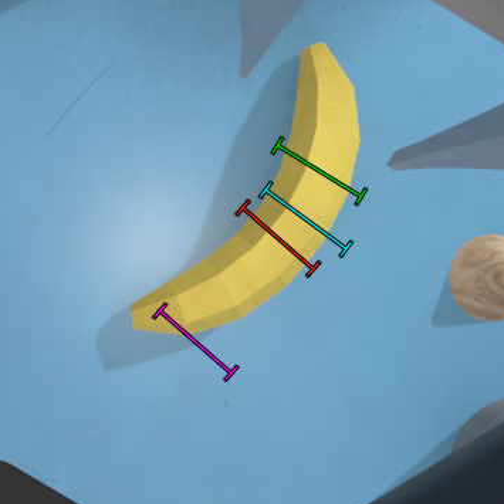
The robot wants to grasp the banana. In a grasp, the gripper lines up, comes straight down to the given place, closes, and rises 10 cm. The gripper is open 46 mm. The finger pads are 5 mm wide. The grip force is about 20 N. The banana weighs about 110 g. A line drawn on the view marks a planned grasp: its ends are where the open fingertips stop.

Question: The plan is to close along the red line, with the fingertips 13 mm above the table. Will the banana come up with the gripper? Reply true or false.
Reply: true
